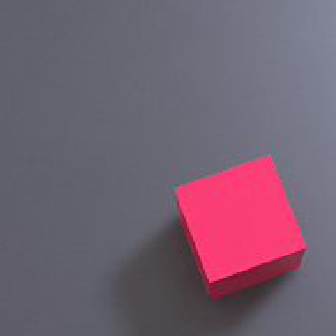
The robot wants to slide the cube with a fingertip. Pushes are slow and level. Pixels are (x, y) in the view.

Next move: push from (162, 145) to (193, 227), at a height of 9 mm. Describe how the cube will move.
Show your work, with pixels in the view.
In the view, it goes mostly down.
The center of mass is at (238, 229). Projected to the push's height, it's at (238, 235).
The push's line passes left of the center of mass.
Pushing down, left of the center of mass, turns it counterclockwise.
Answer: It slides, and turns counterclockwise by about 40° (seen from above).
